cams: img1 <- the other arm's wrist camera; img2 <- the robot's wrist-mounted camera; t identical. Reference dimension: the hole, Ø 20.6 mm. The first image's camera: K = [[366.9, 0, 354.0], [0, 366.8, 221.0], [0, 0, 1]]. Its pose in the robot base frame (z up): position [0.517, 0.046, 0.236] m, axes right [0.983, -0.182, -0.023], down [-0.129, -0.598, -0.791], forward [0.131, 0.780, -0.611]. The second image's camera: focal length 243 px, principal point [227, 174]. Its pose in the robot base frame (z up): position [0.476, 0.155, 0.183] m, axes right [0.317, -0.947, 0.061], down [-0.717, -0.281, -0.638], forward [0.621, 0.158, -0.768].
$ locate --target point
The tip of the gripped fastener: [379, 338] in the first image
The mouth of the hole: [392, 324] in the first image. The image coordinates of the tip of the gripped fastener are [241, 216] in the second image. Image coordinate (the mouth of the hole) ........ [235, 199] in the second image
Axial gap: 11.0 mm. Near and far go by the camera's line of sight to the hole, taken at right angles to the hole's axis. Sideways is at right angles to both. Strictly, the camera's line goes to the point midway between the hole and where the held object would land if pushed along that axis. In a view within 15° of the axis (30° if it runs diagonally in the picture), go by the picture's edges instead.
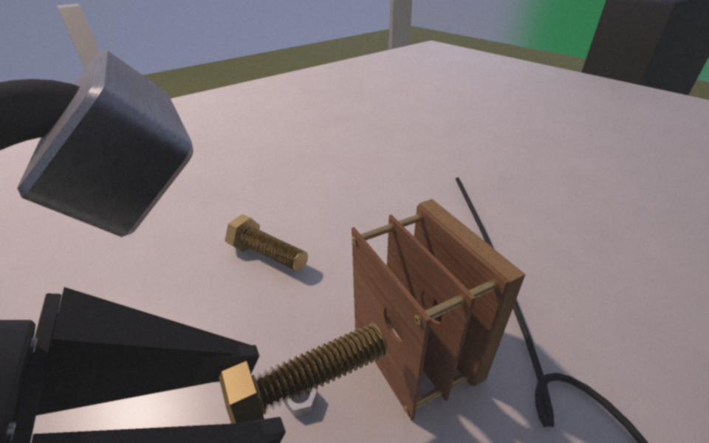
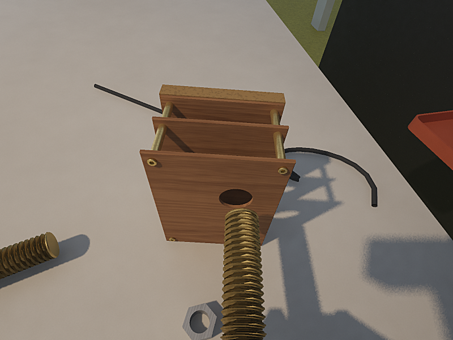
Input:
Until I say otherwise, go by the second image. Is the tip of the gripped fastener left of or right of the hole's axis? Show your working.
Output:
Tip at [241, 216], hole at [235, 199]
Gap along the axis ≈ 11.0 mm
Pushed straight in, it lands at [241, 200]
Its miss has a component of 5.8 px right
Scale that way ≈ 1.65 px/mm
Offset = 5.8 / 1.65 = 3.5 mm
Final answer: right

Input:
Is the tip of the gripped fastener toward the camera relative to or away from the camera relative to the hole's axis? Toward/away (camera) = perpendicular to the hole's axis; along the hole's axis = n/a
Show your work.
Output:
The second image: tip at [241, 216], hole at [235, 199]
The first image: tip at [379, 338], hole at [392, 324]
Let g be the gap along the axis, d the offset away from the second image's camera, and s the offset to the right in the second image
s ≈ 3.5 mm
In the second image it looks 10.1 mm out along the axis: 0.83 g + 0.56 d - 0.01 s = 10.1
In the first image it looks 3.9 mm across the axis (down is positive): 0.6 d + 0.8 s = 3.9
Solving: g = 11.0 mm, d = 1.8 mm
Final answer: away

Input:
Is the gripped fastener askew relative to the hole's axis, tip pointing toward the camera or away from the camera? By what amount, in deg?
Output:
away, 1°
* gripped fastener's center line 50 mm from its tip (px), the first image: [294, 378]
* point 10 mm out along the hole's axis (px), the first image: [377, 331]
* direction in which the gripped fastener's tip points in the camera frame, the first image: [0.89, -0.28, 0.37]
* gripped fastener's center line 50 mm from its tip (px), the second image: [243, 313]
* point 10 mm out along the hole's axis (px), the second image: [235, 213]
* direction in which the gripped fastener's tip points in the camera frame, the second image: [0.03, -0.75, 0.66]
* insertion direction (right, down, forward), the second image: [0.03, -0.77, 0.64]
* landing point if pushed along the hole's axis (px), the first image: [396, 331]
